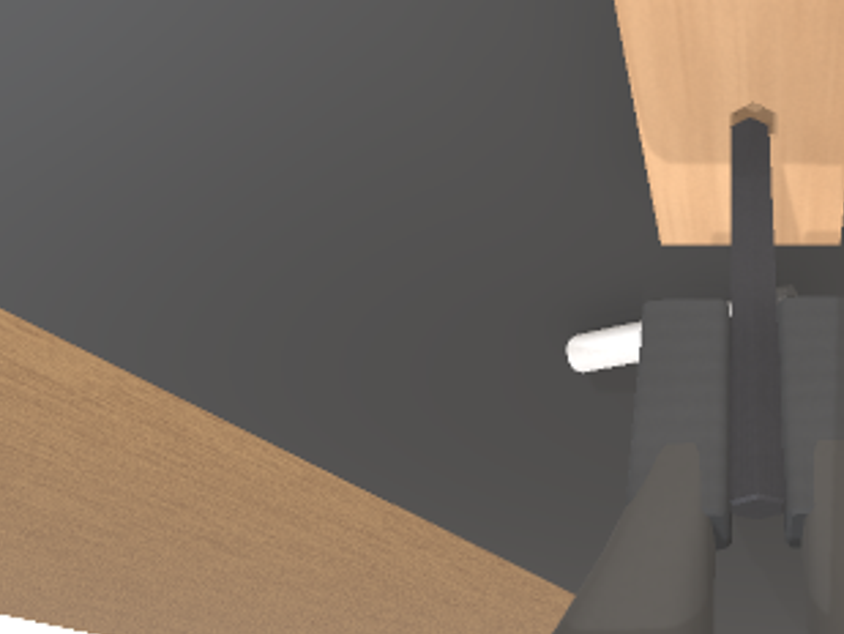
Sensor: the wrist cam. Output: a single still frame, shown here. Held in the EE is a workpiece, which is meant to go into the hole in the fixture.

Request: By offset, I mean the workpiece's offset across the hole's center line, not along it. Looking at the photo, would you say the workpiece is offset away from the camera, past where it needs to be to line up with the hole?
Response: No

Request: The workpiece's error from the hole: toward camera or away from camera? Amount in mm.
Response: Toward camera, 1.7 mm.

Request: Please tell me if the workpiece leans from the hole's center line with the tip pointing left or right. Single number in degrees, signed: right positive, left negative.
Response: -2.1

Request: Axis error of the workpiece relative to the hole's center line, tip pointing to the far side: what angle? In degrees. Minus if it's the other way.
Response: 0.2

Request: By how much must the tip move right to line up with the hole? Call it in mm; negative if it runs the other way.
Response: 0.7

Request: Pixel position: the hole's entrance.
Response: (754, 125)

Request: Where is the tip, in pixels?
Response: (749, 132)

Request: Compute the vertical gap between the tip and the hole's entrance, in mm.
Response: 3.8

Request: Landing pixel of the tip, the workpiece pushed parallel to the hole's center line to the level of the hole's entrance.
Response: (750, 116)
